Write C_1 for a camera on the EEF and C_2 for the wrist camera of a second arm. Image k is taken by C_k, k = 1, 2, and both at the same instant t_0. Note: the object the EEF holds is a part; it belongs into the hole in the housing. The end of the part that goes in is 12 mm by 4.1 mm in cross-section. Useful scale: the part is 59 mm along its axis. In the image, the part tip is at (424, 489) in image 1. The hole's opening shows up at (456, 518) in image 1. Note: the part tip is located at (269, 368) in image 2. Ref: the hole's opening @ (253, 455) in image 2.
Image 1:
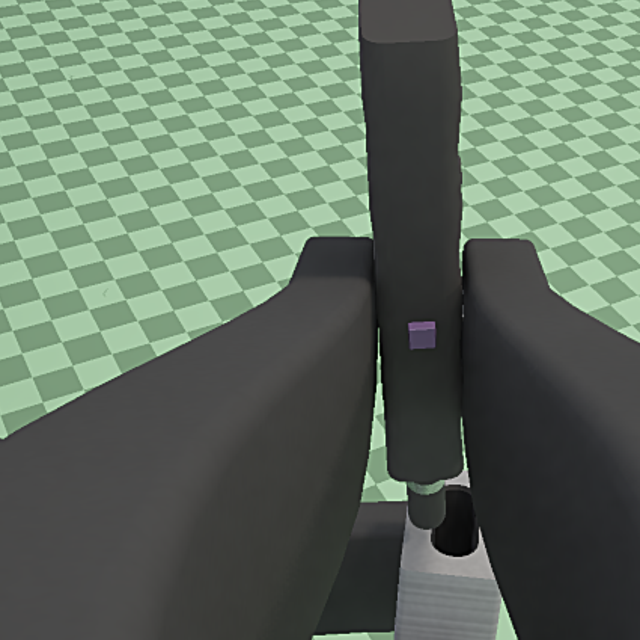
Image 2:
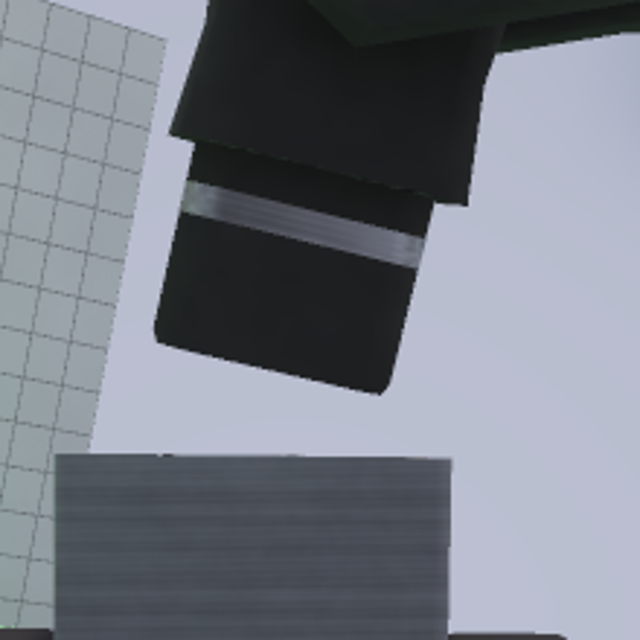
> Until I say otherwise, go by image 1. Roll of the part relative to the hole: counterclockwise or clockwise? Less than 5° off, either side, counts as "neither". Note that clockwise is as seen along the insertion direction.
counterclockwise
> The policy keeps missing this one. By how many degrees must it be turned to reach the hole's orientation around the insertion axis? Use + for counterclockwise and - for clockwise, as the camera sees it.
-8°
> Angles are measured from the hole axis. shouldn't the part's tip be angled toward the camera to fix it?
yes
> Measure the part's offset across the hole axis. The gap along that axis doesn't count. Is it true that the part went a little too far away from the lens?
No
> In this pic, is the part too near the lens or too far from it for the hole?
Too near
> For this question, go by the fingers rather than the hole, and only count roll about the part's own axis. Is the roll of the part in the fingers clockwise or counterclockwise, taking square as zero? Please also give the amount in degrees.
counterclockwise, 4°
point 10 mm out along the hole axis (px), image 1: (464, 448)
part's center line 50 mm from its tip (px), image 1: (410, 106)
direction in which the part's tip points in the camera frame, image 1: [0.02, 0.78, 0.63]
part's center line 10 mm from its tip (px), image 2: (317, 163)
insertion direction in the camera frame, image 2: [-0.01, 0.99, 0.11]
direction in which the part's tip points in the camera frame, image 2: [-0.23, 0.95, 0.20]
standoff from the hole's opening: 4.2 mm
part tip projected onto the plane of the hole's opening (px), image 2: (268, 455)
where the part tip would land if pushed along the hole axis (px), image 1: (421, 519)
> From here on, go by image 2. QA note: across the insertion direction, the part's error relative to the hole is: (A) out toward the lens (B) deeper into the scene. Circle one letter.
A
